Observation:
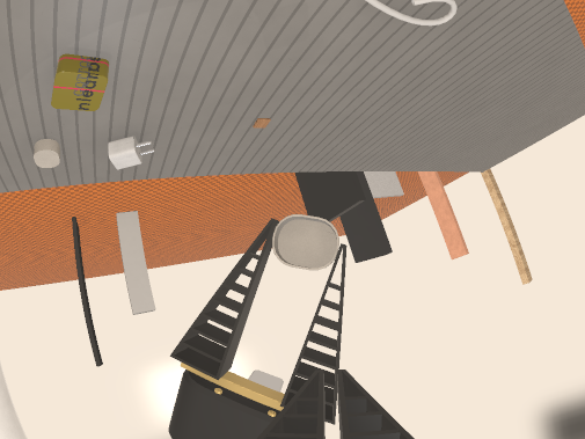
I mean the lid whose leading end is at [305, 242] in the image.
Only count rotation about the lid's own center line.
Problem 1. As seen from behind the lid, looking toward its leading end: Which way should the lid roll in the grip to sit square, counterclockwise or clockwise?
Counterclockwise
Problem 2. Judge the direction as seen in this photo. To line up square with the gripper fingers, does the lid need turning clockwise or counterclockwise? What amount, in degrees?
Clockwise, 10.9 degrees
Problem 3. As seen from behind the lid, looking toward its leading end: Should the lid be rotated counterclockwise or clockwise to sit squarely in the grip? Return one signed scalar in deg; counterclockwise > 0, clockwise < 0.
10.9
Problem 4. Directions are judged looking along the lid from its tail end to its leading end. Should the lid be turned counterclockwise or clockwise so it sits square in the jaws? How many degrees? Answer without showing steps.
Counterclockwise, 10.9 degrees
